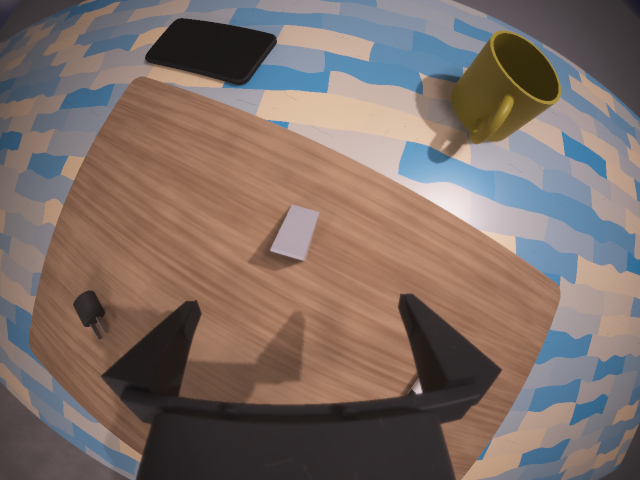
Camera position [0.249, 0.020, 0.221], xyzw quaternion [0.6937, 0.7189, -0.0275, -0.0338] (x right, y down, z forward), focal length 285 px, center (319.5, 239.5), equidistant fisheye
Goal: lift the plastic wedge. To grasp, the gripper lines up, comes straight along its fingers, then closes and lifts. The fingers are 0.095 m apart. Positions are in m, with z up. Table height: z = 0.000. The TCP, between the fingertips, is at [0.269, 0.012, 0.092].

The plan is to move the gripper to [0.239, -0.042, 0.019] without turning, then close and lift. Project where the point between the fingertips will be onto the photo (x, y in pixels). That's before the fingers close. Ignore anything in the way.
[232, 247]

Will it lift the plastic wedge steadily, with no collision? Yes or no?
No

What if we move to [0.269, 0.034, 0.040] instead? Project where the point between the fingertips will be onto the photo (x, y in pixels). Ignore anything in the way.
[337, 296]

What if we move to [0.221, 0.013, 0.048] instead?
[306, 217]

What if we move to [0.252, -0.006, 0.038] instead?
[276, 266]

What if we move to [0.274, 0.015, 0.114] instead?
[300, 327]

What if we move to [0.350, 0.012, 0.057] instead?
[298, 421]

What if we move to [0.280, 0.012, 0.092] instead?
[296, 329]

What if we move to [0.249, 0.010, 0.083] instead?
[296, 263]

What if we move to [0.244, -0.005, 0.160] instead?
[207, 237]
